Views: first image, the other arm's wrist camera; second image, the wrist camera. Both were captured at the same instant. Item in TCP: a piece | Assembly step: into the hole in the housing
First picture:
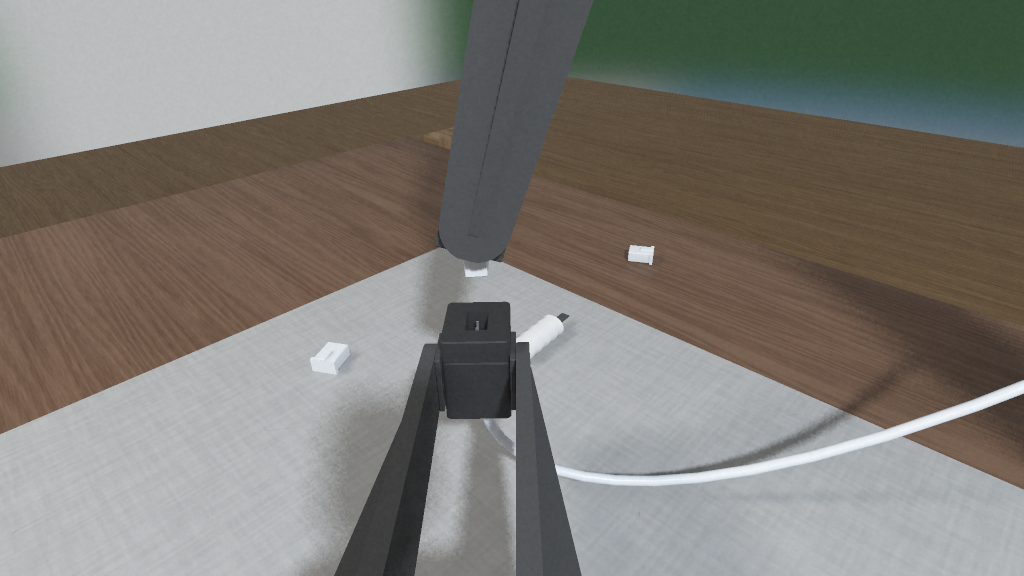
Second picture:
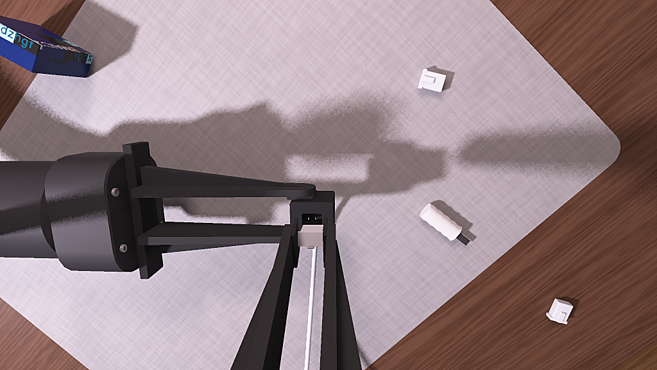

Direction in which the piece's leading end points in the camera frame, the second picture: [0.05, -0.17, 0.98]
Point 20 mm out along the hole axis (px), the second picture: x=308, y=230
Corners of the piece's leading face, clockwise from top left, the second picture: x=302, y=224, x=324, y=224, x=324, y=236, x=303, y=236
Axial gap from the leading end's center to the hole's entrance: 16.9 mm
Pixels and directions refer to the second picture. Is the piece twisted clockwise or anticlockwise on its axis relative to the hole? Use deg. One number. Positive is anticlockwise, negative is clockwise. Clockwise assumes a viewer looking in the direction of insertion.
0
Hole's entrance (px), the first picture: x=476, y=320
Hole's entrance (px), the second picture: x=311, y=219
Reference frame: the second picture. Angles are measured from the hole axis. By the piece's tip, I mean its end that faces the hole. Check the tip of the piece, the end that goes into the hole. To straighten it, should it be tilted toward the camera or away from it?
Toward the camera
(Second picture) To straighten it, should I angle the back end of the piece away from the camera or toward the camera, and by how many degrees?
Away from the camera, 3 degrees
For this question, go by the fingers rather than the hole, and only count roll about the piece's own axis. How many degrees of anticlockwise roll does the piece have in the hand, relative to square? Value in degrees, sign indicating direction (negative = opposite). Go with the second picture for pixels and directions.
0
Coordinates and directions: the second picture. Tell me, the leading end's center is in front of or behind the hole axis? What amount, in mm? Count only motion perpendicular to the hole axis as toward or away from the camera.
Behind, 0.3 mm
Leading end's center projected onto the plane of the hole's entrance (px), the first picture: x=480, y=316
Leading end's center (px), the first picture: x=477, y=269
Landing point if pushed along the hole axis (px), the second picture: x=315, y=221
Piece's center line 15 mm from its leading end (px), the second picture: x=310, y=239
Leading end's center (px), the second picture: x=313, y=230
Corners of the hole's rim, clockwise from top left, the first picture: x=467, y=311, x=488, y=311, x=487, y=330, x=464, y=330
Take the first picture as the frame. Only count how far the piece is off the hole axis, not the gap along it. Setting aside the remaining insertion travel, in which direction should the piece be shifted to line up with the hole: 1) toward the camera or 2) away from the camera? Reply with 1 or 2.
1
